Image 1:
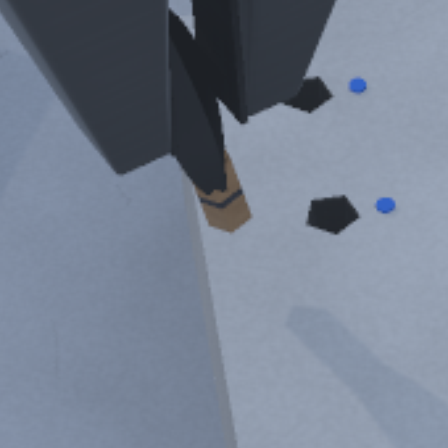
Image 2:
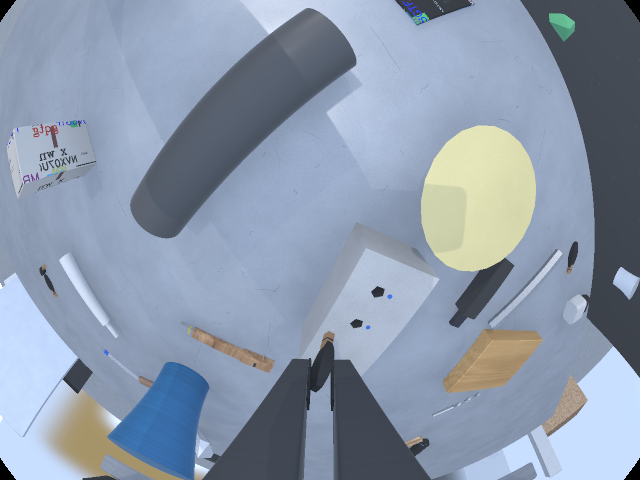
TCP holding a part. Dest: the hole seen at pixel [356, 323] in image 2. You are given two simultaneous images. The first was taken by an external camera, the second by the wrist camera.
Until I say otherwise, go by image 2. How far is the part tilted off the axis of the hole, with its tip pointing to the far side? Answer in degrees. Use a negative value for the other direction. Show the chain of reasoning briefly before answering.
Tip at (329, 335)
20 mm back along its center line: (320, 370)
If it were straight, that would be at (330, 373)
The difference has a component of 3.1 px to the near side
At about 1.6 px/mm, that's 3.1 / 1.6 = 1.9 mm
Its back end leans asin(1.9 / 20) = 5° that way, so its tip points to the far side
Answer: 5
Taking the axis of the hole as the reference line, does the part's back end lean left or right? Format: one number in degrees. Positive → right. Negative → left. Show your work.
Tip at (329, 335)
20 mm back along its center line: (320, 370)
If it were straight, that would be at (330, 373)
The difference has a component of 8.9 px left
At about 2.84 px/mm, that's 8.9 / 2.84 = 3.1 mm
Its back end leans asin(3.1 / 20) = 9° that way, so its tip points right
Answer: -9
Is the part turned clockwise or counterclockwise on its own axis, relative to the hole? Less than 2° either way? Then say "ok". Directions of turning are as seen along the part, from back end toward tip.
clockwise
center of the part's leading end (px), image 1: (230, 217)
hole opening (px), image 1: (332, 214)
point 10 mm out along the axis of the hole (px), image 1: (327, 147)
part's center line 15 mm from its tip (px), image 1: (193, 117)
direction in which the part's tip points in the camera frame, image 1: [0.23, 0.69, 0.68]
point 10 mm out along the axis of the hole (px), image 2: (359, 340)
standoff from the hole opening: 6.7 mm
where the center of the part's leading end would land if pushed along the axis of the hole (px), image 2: (329, 324)
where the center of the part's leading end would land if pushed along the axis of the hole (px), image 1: (235, 261)
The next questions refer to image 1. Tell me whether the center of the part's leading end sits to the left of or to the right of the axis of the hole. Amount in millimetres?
10.5 mm left
